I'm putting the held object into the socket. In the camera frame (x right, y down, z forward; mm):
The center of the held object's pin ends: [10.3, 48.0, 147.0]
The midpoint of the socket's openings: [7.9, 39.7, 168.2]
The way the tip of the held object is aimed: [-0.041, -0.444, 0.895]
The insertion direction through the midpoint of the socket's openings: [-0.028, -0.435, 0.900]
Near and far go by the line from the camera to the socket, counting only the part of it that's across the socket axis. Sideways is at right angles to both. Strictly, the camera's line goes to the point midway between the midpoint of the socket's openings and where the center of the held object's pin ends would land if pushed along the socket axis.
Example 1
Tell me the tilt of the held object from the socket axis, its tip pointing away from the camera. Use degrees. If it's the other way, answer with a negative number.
-1
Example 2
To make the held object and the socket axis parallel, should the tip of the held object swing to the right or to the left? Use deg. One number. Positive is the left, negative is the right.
-1
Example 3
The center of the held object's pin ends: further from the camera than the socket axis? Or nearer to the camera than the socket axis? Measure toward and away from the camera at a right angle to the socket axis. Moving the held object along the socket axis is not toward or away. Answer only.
Nearer
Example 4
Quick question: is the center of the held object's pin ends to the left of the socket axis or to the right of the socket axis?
Right
